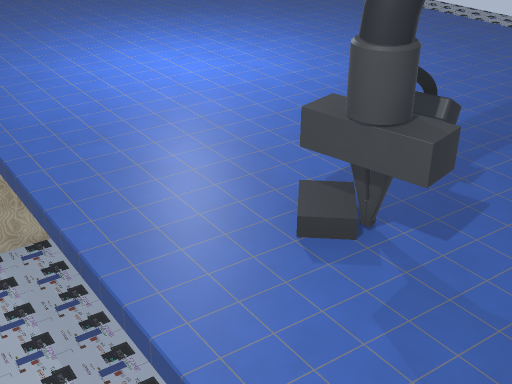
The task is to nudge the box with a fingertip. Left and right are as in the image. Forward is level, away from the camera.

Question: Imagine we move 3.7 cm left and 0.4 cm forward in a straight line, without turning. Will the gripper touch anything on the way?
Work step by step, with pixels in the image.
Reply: Path of the gripper's tip: (367, 223) to (331, 221)
Height above the table: 0.6 cm to 0.6 cm
After 0.1 cm, a finger hits the box at (356, 206).
Answer: Yes
